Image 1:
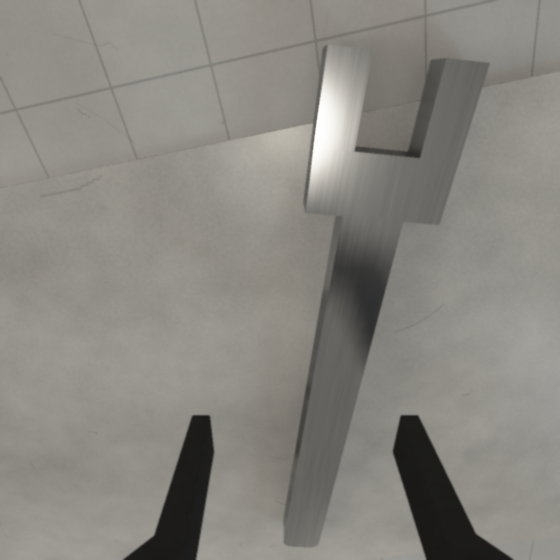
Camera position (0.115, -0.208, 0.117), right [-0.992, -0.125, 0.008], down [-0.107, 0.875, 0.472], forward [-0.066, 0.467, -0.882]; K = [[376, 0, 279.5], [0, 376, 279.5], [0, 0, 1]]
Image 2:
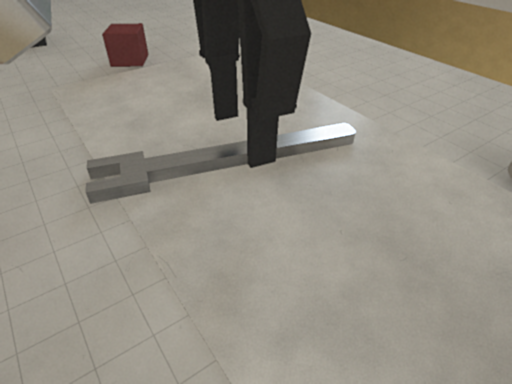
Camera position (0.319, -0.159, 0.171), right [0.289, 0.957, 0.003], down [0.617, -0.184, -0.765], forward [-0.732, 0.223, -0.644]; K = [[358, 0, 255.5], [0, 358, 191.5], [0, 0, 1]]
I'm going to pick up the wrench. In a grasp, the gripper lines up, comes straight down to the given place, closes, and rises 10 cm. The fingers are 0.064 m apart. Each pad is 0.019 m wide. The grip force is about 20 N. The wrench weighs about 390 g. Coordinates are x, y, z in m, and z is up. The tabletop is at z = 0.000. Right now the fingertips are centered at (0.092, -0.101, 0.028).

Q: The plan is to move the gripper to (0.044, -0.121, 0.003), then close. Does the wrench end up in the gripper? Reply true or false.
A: false

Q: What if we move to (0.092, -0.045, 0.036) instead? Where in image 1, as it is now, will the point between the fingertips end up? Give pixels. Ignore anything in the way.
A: (283, 547)

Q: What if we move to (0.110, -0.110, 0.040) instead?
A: (253, 444)

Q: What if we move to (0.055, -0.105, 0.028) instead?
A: (411, 435)

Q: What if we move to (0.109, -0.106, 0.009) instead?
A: (260, 381)
